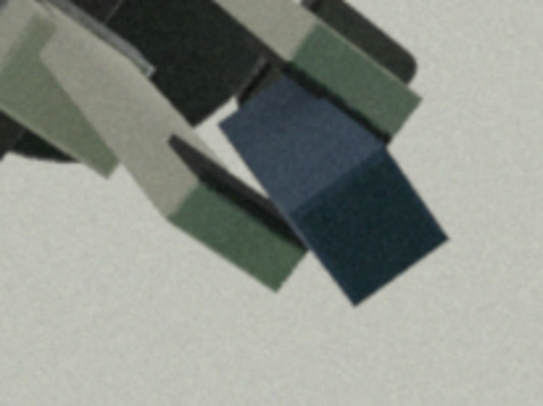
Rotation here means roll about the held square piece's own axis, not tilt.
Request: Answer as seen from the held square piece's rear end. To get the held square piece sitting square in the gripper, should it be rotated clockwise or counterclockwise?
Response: Clockwise
